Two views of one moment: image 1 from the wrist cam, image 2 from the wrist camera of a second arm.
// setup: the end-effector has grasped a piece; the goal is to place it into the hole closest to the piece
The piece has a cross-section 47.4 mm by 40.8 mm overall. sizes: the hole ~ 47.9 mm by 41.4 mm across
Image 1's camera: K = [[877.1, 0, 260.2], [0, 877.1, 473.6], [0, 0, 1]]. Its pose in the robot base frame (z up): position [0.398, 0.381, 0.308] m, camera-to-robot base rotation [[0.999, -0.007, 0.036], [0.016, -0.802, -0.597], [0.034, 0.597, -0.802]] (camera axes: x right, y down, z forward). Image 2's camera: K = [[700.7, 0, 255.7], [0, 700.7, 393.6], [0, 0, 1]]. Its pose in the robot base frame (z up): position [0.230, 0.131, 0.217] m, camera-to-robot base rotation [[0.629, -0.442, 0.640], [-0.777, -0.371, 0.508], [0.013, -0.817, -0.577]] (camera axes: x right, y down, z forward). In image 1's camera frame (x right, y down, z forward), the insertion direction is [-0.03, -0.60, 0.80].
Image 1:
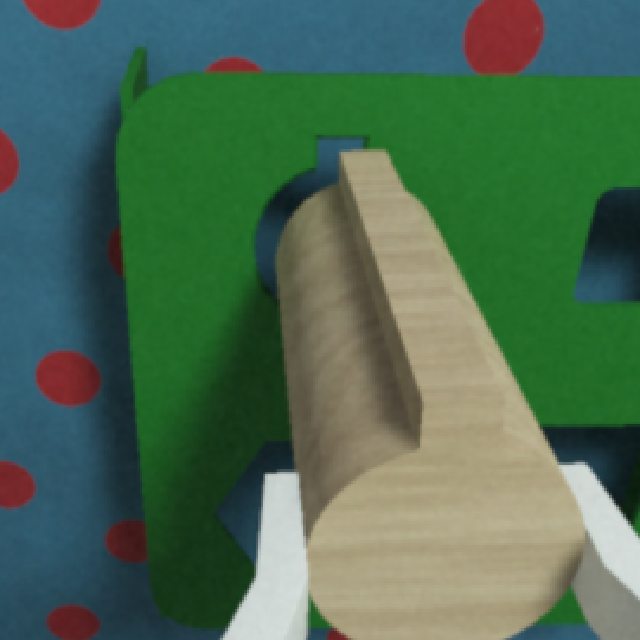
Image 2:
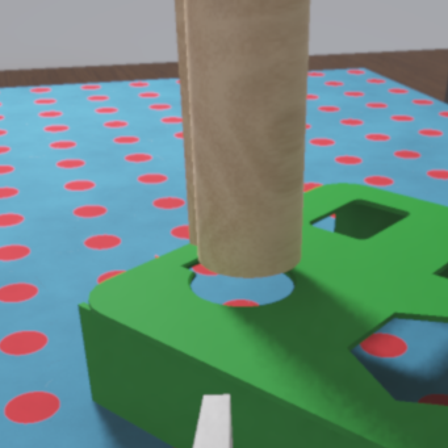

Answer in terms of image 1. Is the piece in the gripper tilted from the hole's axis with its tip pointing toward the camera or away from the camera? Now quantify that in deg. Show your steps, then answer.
Tip at (357,261)
50 mm back along its center line: (385,357)
If it were straight, that would be at (387,360)
The difference has a component of 3.5 px toward the camera
At about 4.23 px/mm, that's 3.5 / 4.23 = 0.8 mm
Its tail end leans asin(0.8 / 50) = 1° that way, so its tip points away from the camera
Final answer: Away, 1 deg
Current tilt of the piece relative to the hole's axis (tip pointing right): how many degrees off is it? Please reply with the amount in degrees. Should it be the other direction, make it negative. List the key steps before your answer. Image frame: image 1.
Tip at (357,261)
50 mm back along its center line: (385,357)
If it were straight, that would be at (387,360)
The difference has a component of 1.5 px left
At about 4.98 px/mm, that's 1.5 / 4.98 = 0.3 mm
Its tail end leans asin(0.3 / 50) = 0° that way
Final answer: 0
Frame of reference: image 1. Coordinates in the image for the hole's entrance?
(334,248)
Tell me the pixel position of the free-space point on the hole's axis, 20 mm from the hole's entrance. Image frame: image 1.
(342,281)
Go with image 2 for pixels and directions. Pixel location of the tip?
(249,255)
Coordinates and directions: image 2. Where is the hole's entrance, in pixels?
(242,280)
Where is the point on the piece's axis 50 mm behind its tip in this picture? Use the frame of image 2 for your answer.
(248,124)
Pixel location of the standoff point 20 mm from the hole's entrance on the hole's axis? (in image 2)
(242,232)
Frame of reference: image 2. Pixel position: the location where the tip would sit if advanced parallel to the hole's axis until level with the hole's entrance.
(249,276)
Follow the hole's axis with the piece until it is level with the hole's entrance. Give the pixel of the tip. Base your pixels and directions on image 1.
(353,247)
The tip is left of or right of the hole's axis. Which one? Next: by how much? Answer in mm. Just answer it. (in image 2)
Right, 2.9 mm
